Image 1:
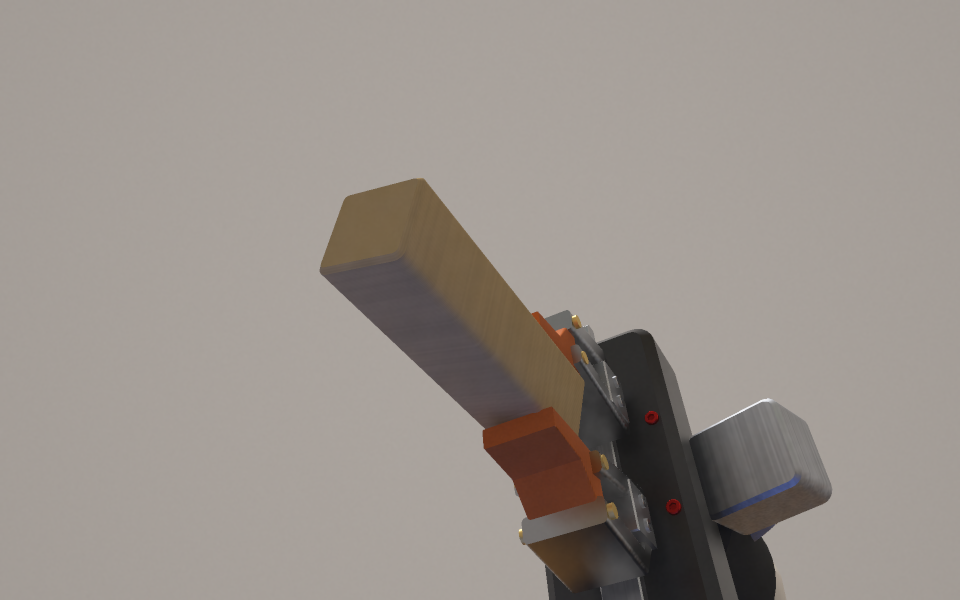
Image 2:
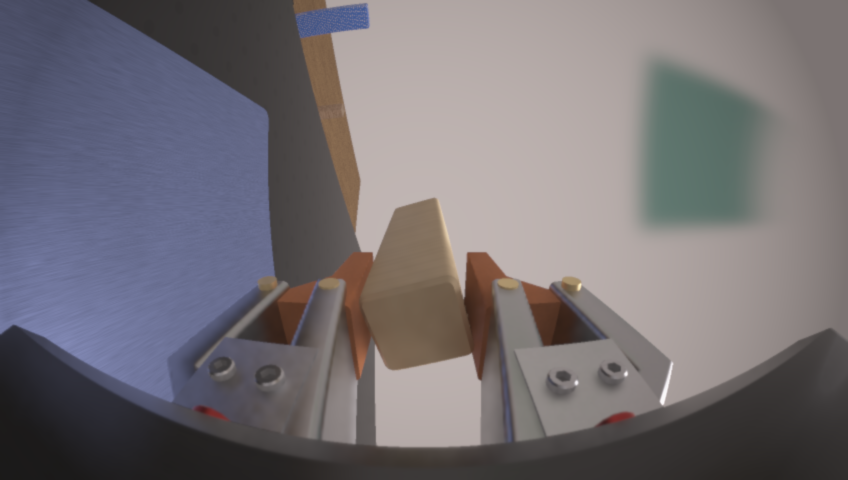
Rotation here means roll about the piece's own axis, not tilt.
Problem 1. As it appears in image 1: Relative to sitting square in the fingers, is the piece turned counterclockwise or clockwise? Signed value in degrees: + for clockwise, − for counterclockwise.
+16
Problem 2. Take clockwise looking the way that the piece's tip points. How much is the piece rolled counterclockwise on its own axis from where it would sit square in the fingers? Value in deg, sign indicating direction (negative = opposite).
+16
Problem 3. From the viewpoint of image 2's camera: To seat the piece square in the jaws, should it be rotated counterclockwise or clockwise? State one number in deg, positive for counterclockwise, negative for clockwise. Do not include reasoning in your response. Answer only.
-16
